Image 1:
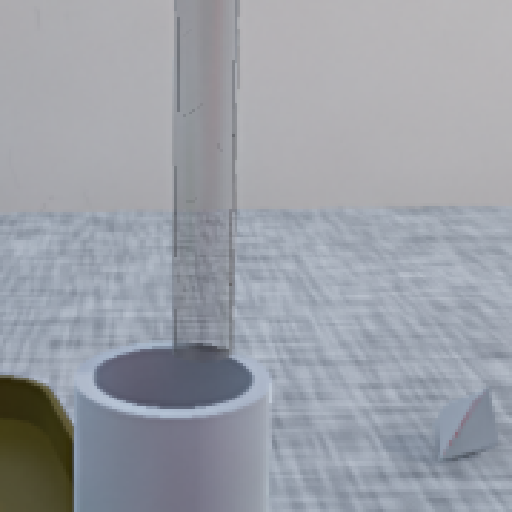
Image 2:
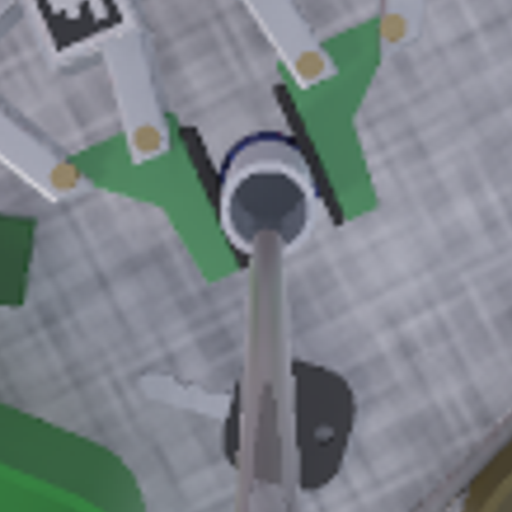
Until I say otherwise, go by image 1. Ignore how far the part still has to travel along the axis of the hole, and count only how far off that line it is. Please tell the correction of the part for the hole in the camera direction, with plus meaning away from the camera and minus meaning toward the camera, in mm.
-4.8 mm

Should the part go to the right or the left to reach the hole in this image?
The left

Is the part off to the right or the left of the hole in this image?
The right

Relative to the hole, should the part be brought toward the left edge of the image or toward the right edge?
It should be brought toward the left edge.
